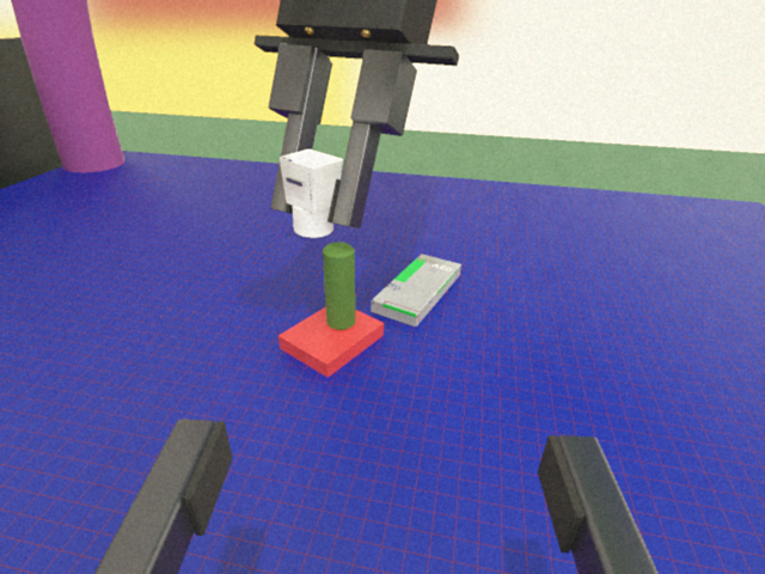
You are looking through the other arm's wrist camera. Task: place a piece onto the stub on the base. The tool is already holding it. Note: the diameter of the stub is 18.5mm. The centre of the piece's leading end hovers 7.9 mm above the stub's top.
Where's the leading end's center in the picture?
[313, 229]

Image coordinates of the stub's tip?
[338, 247]

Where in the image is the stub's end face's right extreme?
[351, 246]

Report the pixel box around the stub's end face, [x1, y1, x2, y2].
[325, 241, 351, 253]

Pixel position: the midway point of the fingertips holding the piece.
[314, 218]

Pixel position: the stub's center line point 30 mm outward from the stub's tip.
[336, 197]

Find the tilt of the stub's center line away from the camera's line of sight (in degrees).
64°

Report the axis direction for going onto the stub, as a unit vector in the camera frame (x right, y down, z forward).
[-0.02, 0.85, 0.52]

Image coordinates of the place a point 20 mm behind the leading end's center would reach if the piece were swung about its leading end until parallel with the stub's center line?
[311, 195]

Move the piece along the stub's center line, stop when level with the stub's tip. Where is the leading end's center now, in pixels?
[314, 241]

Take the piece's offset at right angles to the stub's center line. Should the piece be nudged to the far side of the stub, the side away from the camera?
No

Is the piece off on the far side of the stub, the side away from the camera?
Yes

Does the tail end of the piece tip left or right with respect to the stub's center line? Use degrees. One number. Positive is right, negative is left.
1

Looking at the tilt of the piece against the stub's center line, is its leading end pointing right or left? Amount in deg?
Left, 1°
